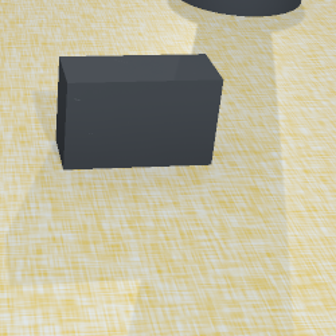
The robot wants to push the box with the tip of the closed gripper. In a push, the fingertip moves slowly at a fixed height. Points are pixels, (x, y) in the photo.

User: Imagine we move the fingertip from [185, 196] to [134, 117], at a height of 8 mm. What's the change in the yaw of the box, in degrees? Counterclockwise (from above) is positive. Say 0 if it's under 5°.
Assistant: 55
